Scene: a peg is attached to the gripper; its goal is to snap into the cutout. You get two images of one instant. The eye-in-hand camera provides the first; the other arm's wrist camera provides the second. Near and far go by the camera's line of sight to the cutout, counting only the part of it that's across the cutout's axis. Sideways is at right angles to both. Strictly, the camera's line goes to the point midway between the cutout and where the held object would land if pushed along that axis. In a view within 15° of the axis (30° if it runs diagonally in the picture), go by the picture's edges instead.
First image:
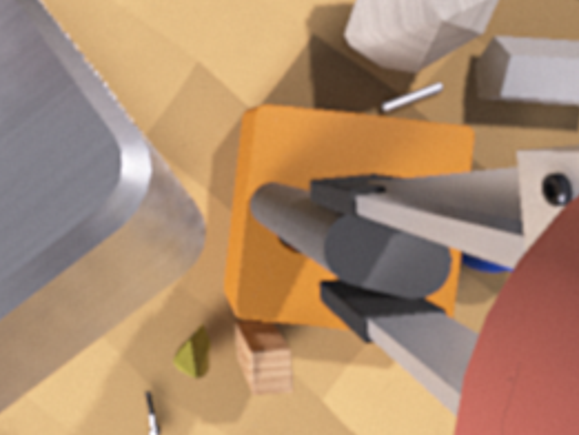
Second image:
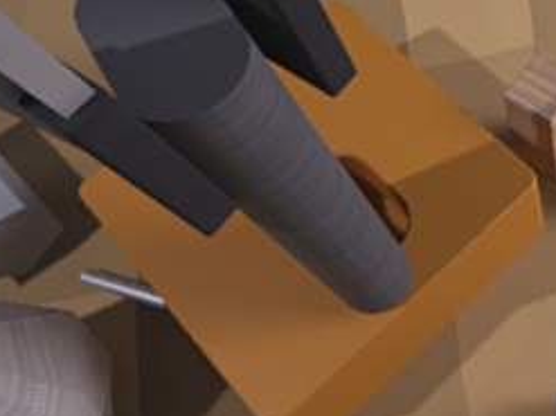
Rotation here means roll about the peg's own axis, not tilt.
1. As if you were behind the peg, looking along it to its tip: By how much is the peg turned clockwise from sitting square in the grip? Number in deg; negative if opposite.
+20
